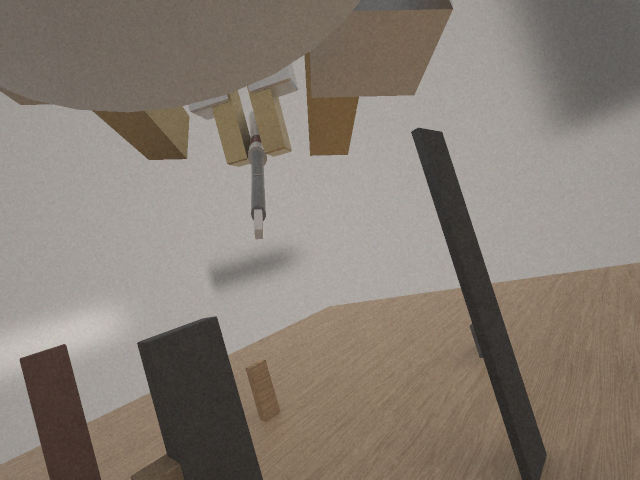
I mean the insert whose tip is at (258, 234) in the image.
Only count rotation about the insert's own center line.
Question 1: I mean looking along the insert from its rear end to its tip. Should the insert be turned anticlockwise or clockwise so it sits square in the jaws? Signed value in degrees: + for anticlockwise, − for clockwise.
-21

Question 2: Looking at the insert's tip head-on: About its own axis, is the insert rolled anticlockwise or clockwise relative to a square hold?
clockwise
